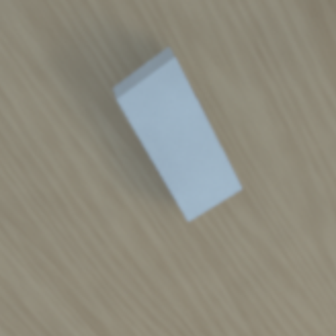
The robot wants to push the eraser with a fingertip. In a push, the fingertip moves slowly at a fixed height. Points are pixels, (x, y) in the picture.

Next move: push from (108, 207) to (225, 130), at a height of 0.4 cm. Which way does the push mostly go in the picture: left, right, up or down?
right

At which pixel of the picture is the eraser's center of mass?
(179, 139)

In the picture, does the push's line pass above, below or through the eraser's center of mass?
Below it

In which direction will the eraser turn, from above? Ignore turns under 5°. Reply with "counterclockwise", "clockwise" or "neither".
counterclockwise
